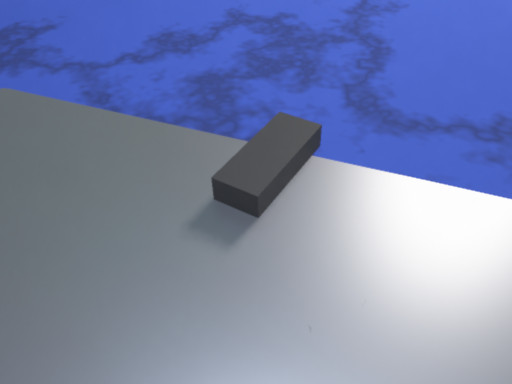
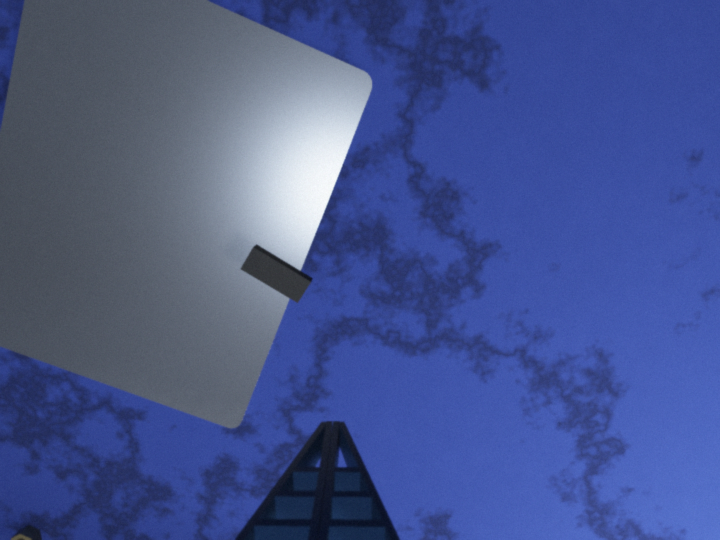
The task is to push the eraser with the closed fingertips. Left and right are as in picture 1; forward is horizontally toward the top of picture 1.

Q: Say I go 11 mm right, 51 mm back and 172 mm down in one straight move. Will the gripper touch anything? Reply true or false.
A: false
